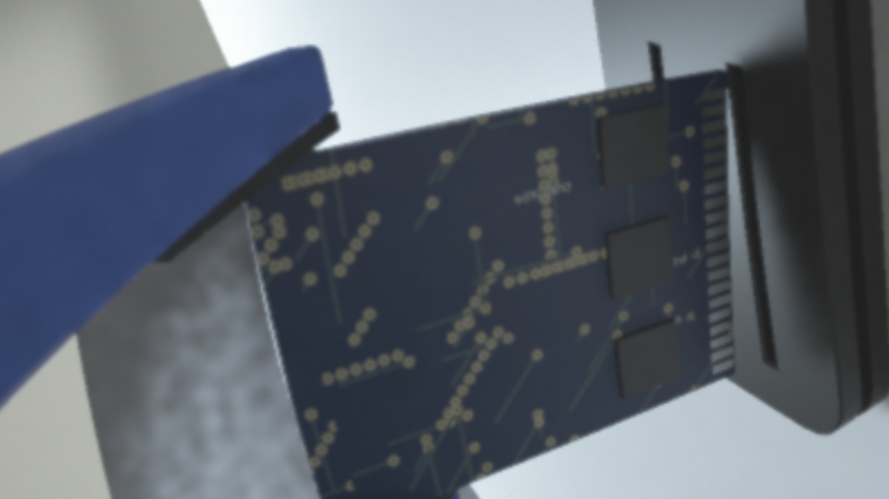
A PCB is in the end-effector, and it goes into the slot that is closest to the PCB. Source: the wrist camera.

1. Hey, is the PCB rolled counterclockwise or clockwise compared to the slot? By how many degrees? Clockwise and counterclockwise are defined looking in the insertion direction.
0.0°
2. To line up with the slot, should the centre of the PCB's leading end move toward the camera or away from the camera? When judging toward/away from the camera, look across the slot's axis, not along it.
Toward
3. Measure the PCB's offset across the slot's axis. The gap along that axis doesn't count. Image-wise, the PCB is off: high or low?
High
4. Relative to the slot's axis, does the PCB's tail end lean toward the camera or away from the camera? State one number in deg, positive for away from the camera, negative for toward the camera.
-4.3
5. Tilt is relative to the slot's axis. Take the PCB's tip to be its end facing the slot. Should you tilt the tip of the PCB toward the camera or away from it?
toward
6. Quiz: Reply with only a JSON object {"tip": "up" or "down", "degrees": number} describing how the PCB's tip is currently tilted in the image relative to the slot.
{"tip": "down", "degrees": 5.6}
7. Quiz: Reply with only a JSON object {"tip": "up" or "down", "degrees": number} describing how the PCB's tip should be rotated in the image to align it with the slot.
{"tip": "up", "degrees": 5.6}
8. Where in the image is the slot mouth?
[752, 227]
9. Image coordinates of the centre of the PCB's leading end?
[727, 230]
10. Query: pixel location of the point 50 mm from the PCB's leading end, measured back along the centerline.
[360, 345]
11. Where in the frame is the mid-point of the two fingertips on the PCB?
[379, 318]
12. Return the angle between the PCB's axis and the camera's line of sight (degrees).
56.0°
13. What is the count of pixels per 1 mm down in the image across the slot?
7.6
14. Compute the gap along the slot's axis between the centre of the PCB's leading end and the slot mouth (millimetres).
2.7 mm
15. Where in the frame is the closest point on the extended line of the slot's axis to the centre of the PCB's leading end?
[735, 234]
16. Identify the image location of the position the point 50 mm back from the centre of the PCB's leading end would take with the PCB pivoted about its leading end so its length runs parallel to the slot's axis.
[373, 391]
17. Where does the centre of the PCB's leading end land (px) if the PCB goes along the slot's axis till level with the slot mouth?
[743, 222]
